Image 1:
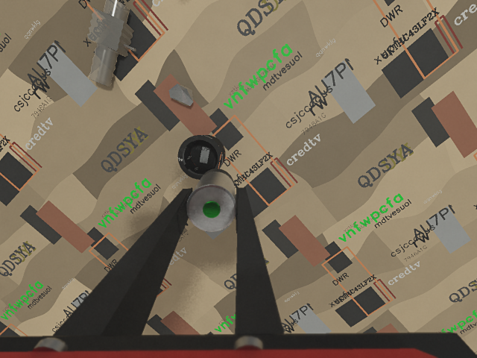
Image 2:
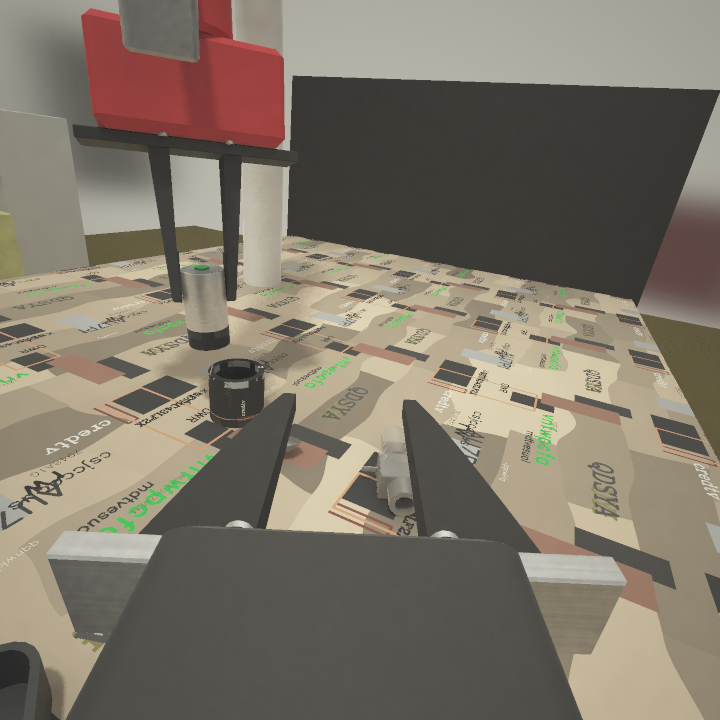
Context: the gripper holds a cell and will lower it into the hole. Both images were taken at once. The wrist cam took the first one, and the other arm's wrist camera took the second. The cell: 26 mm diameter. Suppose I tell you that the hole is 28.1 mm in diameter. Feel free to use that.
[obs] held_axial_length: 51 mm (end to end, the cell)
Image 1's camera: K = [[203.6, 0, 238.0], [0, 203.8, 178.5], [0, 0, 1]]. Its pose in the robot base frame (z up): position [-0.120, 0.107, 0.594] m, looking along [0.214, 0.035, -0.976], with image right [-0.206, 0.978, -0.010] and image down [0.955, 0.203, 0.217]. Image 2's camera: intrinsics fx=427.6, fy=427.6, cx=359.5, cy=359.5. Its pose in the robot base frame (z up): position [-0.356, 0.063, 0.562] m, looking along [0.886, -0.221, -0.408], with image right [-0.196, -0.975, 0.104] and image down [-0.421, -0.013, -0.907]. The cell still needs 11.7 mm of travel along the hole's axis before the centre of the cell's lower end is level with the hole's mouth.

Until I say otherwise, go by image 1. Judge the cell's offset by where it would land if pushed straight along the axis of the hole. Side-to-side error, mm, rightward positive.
14 mm

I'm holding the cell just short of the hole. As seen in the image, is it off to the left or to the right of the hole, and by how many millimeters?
To the right, 14 mm

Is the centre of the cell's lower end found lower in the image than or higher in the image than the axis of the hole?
Lower

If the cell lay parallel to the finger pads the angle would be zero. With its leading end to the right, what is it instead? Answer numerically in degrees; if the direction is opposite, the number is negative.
-3

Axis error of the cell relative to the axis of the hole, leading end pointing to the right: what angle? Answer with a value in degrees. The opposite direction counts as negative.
-3

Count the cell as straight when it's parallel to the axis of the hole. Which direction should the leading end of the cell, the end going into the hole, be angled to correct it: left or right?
right
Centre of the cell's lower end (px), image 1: [216, 185]
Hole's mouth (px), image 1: [200, 157]
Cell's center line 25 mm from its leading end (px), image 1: [214, 195]
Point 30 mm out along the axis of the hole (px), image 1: [191, 163]
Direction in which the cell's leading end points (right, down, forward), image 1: [-0.05, -0.21, 0.98]
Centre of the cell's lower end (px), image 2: [210, 343]
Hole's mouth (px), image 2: [236, 369]
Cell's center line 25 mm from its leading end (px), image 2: [206, 307]
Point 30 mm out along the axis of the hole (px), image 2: [236, 326]
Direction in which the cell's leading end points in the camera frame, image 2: [-0.05, 0.90, 0.43]
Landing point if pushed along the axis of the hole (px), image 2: [210, 359]
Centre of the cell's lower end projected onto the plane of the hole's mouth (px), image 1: [218, 181]
